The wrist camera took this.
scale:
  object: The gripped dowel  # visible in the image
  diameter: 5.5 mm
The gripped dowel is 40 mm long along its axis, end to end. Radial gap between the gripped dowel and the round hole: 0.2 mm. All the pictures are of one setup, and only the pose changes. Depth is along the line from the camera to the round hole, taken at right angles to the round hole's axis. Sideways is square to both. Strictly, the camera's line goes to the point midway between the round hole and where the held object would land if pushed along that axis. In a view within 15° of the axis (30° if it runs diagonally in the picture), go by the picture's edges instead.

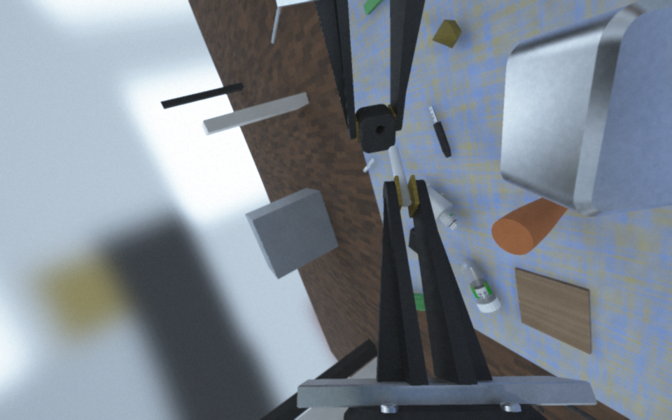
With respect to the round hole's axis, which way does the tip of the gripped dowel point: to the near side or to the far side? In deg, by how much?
Near side, 3°
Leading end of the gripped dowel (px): [393, 149]
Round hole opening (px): [380, 130]
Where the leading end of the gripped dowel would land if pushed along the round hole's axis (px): [380, 127]
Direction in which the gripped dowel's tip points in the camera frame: [0.00, -0.76, 0.65]

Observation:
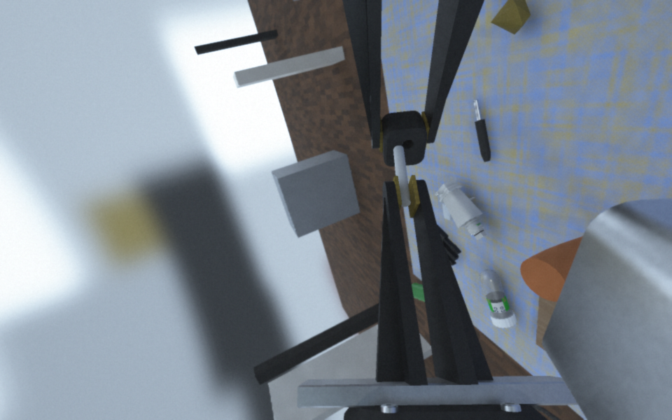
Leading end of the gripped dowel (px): [398, 149]
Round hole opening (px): [408, 144]
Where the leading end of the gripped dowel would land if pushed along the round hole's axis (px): [398, 148]
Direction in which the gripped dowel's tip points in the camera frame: [0.08, -0.76, 0.64]

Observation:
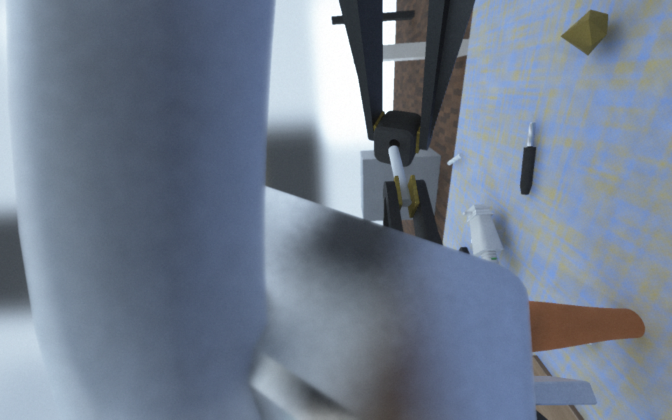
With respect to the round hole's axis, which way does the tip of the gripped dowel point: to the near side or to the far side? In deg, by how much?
Far side, 10°
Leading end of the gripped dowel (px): [393, 149]
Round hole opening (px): [394, 144]
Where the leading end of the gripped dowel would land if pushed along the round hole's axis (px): [395, 146]
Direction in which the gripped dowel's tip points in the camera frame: [0.00, -0.76, 0.65]

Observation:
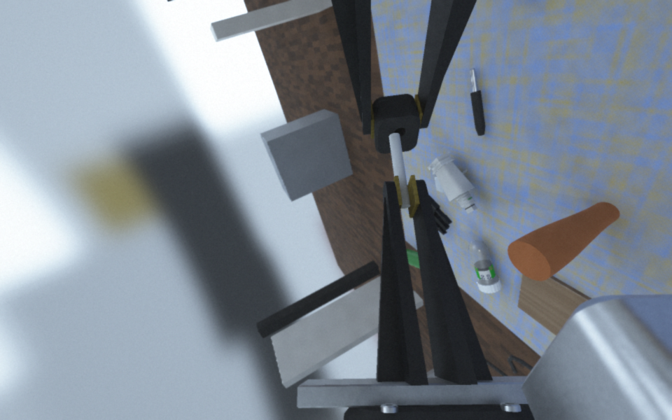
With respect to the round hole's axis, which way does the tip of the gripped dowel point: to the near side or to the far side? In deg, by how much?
Near side, 11°
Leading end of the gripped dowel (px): [394, 136]
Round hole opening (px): [400, 132]
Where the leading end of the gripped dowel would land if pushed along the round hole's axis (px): [393, 133]
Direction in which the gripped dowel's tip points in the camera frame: [-0.04, -0.93, 0.35]

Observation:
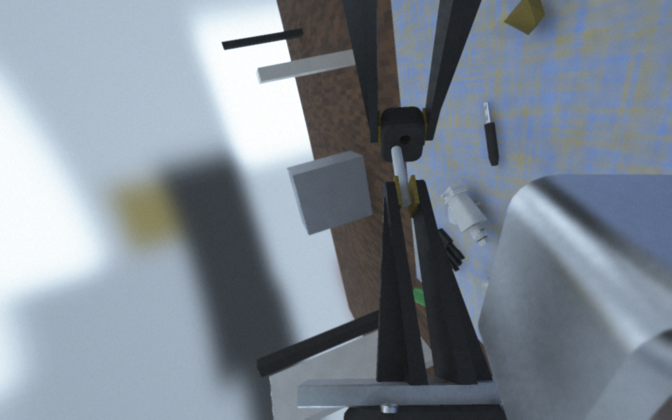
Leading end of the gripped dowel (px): [396, 150]
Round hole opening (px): [405, 140]
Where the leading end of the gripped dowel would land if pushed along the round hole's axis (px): [396, 147]
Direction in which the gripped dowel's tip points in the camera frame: [0.04, -0.75, 0.65]

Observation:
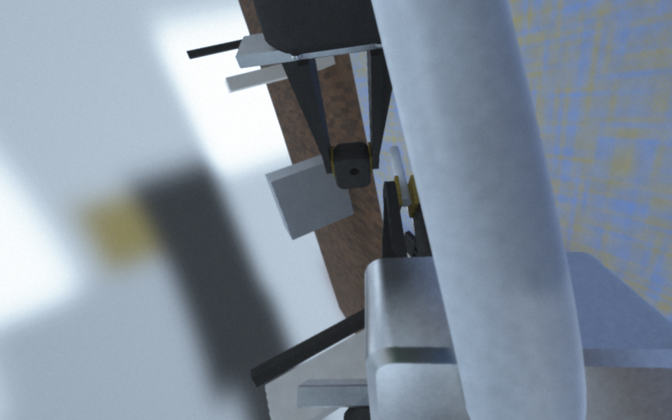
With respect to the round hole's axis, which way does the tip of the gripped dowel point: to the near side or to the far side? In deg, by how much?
0°
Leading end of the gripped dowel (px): [393, 149]
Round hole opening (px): [354, 172]
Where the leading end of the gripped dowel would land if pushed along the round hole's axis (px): [392, 141]
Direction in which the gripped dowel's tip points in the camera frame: [0.01, -0.76, 0.65]

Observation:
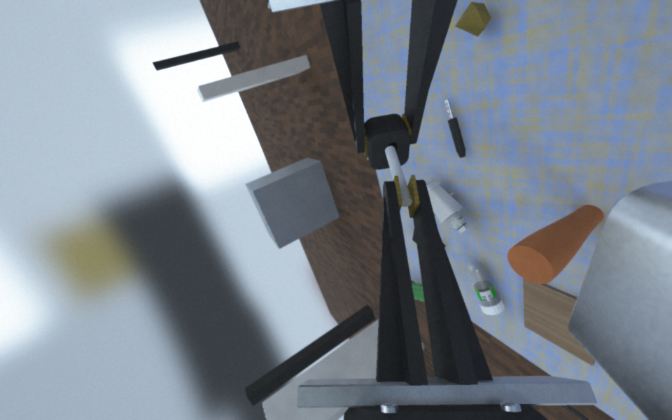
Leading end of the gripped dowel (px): [390, 150]
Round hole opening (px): [392, 147]
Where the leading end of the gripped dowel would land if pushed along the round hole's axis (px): [389, 147]
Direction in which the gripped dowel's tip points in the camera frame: [-0.06, -0.75, 0.65]
